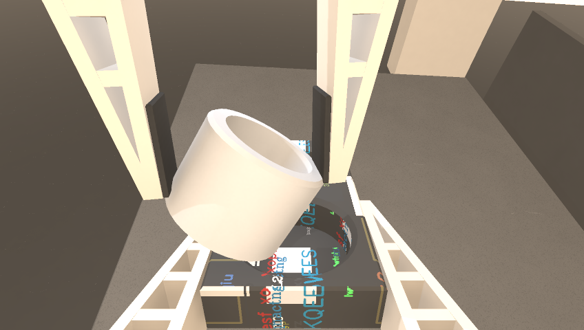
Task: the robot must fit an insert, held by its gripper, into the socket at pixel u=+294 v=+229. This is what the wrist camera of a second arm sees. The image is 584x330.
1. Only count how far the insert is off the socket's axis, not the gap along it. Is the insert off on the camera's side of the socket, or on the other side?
the camera's side
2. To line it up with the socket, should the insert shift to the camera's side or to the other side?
the other side
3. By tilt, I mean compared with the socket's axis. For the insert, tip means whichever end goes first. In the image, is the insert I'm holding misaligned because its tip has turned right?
No
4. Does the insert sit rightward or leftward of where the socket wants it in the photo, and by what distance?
Leftward, 20.7 mm
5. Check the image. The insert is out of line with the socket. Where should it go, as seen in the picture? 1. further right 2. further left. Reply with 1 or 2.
1
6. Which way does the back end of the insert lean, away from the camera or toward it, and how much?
Away from the camera, 5 degrees.
